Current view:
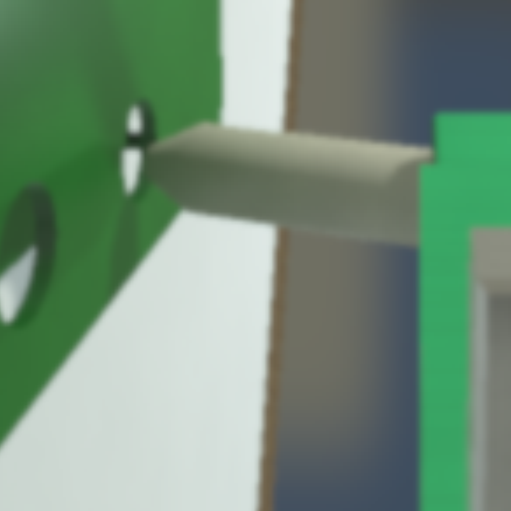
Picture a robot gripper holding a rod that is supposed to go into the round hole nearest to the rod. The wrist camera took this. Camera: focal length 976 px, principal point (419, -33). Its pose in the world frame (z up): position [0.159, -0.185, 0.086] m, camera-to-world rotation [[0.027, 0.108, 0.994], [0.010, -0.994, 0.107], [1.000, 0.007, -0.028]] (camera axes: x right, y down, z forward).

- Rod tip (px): (152, 161)
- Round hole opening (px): (141, 149)
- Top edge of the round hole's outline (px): (144, 97)
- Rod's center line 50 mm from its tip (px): (406, 195)
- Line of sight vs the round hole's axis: 73 deg
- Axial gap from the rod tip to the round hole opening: 3.4 mm
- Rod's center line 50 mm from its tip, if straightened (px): (418, 165)
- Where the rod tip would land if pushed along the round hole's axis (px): (133, 161)
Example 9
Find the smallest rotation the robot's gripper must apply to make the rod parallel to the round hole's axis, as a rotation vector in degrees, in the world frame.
[-5, 14, 0]
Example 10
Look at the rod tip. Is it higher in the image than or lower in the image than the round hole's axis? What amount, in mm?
Lower, 2.2 mm
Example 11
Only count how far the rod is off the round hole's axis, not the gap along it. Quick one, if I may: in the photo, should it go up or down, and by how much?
Up, 2.2 mm
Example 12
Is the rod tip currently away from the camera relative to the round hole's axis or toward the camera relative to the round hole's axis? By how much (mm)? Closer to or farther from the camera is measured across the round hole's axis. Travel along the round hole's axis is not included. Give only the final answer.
Toward, 4.0 mm
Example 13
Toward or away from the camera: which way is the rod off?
Toward the camera
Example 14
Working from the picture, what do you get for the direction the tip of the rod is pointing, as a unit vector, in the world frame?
[0.24, 0.08, -0.97]
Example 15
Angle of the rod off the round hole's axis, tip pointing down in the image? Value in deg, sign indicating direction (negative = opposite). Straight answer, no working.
-6
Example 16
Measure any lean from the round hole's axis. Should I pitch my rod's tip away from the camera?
No.
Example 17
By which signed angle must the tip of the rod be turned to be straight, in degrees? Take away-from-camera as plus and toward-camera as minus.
-13°
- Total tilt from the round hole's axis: 15 deg
